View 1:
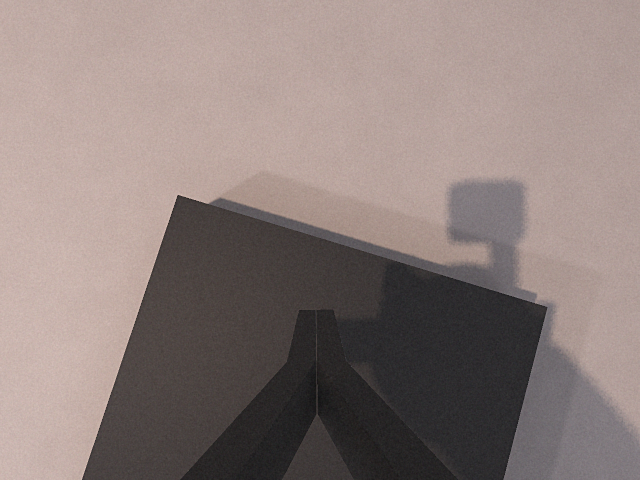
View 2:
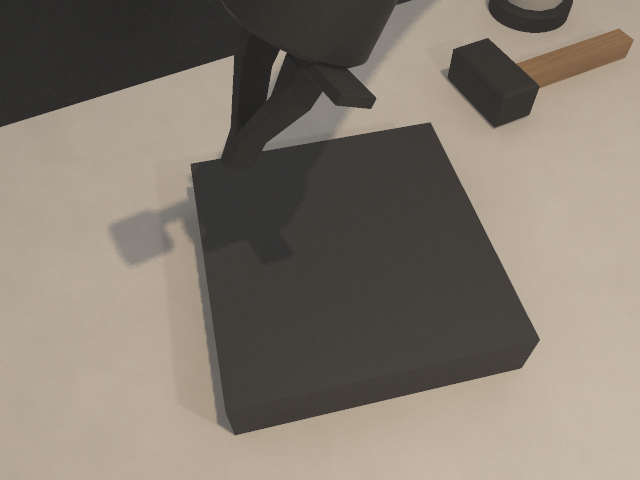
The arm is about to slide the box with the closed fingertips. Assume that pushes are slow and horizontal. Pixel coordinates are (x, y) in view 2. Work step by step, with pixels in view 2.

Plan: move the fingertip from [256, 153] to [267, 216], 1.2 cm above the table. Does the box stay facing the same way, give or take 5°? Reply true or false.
Center of mass: [344, 259]
Looking along the push, its line passes 5.1 cm right of the center of mass.
Pushing on the right turns it counterclockwise.
Answer: false
